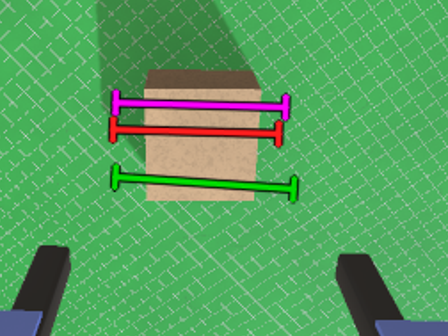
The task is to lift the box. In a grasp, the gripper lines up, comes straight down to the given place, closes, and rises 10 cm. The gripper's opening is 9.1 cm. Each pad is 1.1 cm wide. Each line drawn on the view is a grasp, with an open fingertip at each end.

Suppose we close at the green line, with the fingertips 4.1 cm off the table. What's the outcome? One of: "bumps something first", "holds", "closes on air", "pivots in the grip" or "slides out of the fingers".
closes on air
